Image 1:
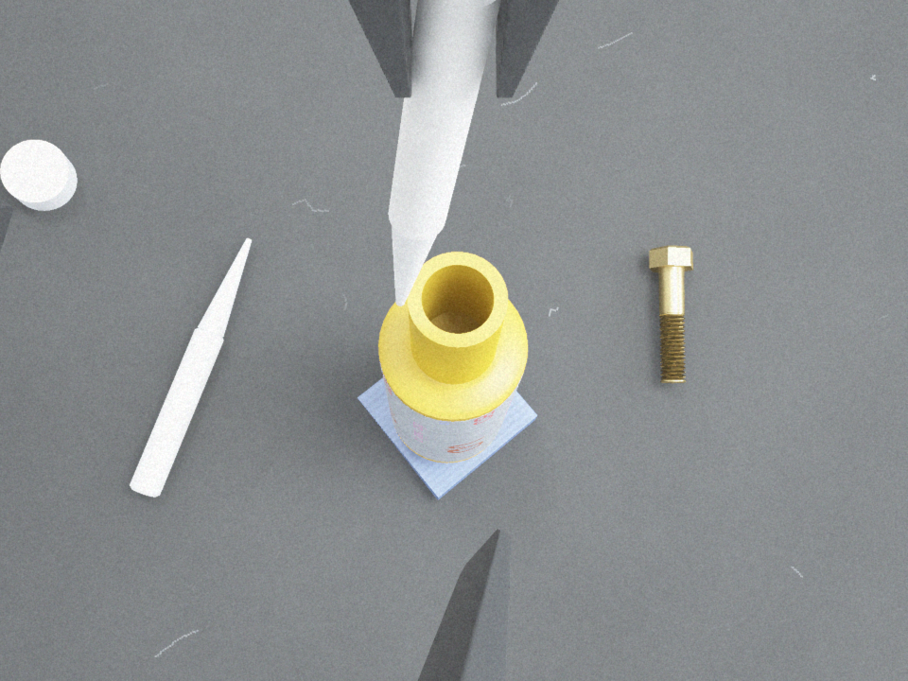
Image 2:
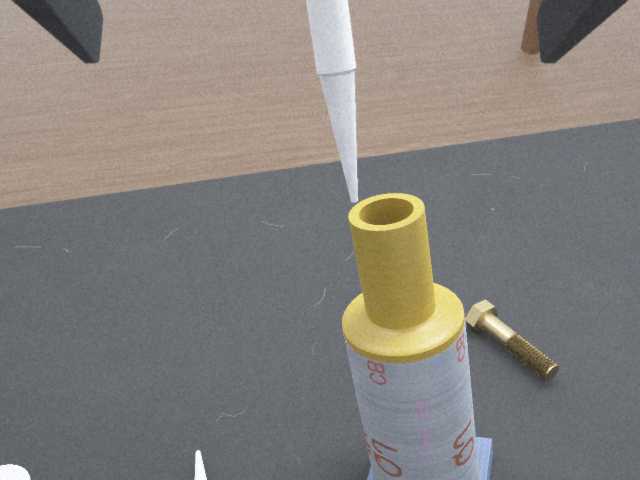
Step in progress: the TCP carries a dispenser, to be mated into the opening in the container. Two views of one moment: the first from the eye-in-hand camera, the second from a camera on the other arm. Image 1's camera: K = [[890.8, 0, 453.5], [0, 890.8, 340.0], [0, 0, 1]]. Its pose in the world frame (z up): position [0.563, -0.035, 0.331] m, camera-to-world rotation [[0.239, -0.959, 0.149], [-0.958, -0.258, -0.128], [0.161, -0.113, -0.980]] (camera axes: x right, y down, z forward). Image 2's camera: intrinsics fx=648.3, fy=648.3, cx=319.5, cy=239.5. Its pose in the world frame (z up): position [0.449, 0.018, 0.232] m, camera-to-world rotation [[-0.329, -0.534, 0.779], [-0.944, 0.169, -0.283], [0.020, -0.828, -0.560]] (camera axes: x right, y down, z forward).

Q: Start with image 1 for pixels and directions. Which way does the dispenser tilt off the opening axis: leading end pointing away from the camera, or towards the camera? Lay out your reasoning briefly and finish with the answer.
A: Leading end at [400, 302]
50 mm back along its center line: [424, 177]
If it were straight, that would be at [390, 208]
The difference has a component of 32.3 px away from the camera
At about 5.37 px/mm, that's 32.3 / 5.37 = 6.0 mm
Its tail end leans asin(6.0 / 50) = 7° that way, so its leading end points towards the camera
So: Towards
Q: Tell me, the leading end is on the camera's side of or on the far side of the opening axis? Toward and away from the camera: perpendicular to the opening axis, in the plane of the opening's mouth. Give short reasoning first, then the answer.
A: Image 1: leading end at [400, 302], opening at [457, 298]
Image 2: leading end at [354, 201], opening at [386, 211]
Let g be the gap along the axis, d the offset away from image 1's camera, and s the offset to the right in image 1
s ≈ -13.2 mm
In image 1 it looks -2.0 mm out along the axis: 0.32 g + 0.94 d + 0.09 s = -2.0
In image 2 it looks 4.2 mm out along the axis: 0.88 g + 0.39 d + 0.26 s = 4.2
Solving: g = 10.7 mm, d = -4.5 mm
So: Camera's side
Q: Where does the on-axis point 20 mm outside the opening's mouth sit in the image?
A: [460, 268]
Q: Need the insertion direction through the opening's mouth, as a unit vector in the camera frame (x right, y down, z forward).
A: [-0.03, 0.28, 0.96]
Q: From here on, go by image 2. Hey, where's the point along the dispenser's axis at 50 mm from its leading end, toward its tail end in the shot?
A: [329, 22]
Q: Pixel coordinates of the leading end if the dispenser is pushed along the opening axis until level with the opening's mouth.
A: [360, 232]
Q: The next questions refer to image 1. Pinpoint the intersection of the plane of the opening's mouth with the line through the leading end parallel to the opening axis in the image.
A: [401, 316]
